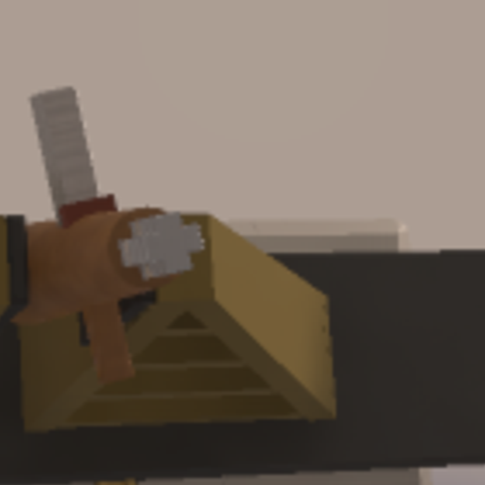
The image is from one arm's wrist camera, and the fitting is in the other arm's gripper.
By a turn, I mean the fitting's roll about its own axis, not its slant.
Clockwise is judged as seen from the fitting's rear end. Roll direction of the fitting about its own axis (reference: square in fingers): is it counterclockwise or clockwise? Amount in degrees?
12 degrees clockwise
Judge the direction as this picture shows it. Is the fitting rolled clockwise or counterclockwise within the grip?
counterclockwise
